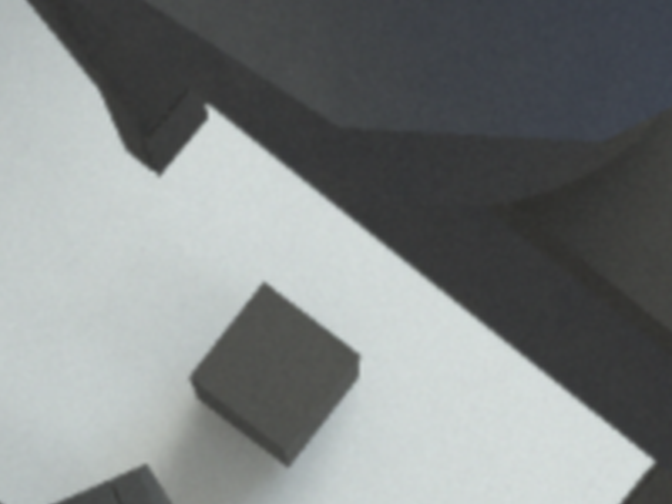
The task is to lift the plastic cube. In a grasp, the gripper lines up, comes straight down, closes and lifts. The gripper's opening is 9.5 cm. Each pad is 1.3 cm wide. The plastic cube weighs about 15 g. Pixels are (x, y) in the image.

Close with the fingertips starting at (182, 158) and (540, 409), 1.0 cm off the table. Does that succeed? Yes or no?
No
